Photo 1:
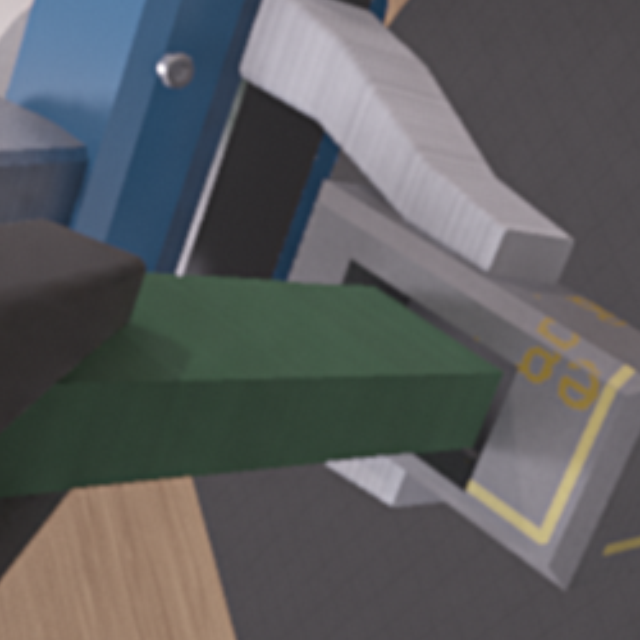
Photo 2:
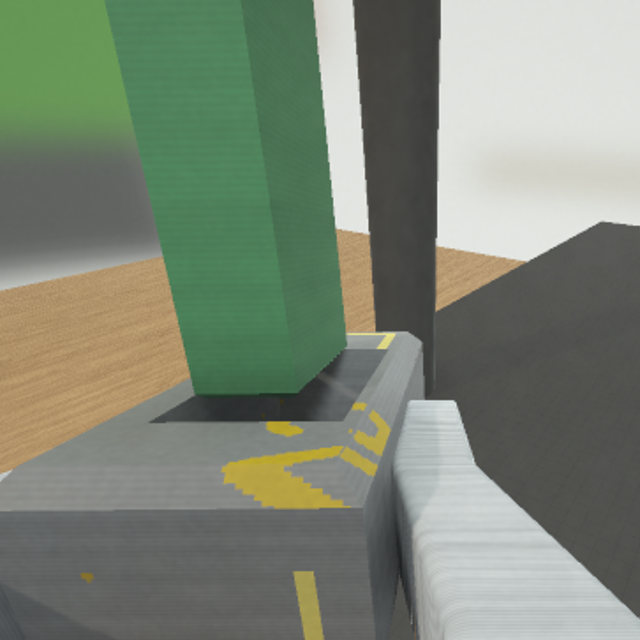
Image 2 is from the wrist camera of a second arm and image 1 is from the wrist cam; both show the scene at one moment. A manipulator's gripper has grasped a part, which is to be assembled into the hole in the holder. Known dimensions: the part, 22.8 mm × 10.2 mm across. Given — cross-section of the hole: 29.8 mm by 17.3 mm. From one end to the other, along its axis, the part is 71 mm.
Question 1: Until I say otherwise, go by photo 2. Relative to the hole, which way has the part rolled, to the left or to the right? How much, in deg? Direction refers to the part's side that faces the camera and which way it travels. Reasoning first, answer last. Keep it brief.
Across its leading end, its midline runs from [249, 370] to [322, 370]
Matched to the hole, that would run from [249, 370] to [322, 370]
So it's rolled about 0°
Answer: 0°
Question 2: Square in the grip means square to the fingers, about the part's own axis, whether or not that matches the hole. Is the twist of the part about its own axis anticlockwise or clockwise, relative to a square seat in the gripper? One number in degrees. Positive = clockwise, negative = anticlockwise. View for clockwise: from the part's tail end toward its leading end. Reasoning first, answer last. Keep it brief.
Across its leading end, its midline runs from [249, 370] to [322, 370]
Square in the fingers, that would run from [249, 370] to [322, 370]
So it's rolled about 0°
Answer: 0
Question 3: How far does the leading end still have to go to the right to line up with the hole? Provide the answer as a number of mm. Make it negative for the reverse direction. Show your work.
Leading end at [285, 370], hole at [298, 376]
Gap along the axis ≈ 0.2 mm
Pushed straight in, it lands at [285, 371]
Its miss has a component of 11.7 px to the left
Scale that way ≈ 8.81 px/mm
Offset = 11.7 / 8.81 = 1.3 mm
Answer: +1.3
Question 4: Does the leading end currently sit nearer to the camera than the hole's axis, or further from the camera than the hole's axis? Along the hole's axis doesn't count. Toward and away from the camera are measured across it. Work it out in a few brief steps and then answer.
Photo 2: leading end at [285, 370], hole at [298, 376]
Photo 1: leading end at [425, 365], hole at [406, 372]
Let g be the gap along the axis, d the offset away from photo 2's camera, and s the offset to the right in photo 2
s ≈ -1.3 mm
In photo 2 it looks 0.9 mm out along the axis: 0.97 g + 0.25 d = 0.9
In photo 1 it looks -2.3 mm out along the axis: 0.65 g - 0.75 d + 0.12 s = -2.3
Solving: g = 0.2 mm, d = 3.0 mm
Answer: further
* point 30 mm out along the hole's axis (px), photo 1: [219, 376]
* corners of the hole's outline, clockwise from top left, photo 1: [350, 257], [519, 367], [465, 493], [306, 376]
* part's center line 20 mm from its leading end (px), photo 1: [308, 366]
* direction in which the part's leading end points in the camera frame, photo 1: [0.54, -0.02, 0.84]
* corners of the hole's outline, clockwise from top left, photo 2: [147, 422], [271, 350], [389, 349], [343, 421]
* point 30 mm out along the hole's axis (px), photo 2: [254, 65]
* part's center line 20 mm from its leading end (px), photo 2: [258, 186]
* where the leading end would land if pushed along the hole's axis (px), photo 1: [425, 365]
